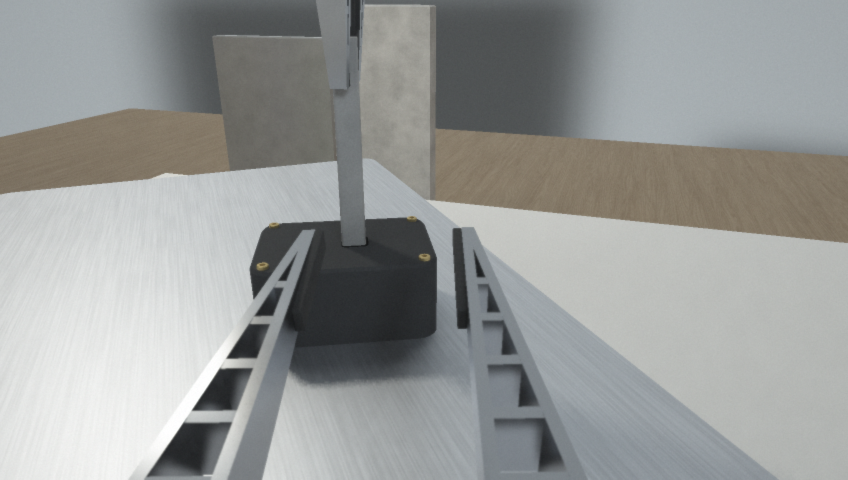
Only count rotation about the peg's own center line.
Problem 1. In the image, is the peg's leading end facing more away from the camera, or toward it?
away

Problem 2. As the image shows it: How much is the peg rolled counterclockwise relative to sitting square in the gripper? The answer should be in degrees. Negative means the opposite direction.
14.0
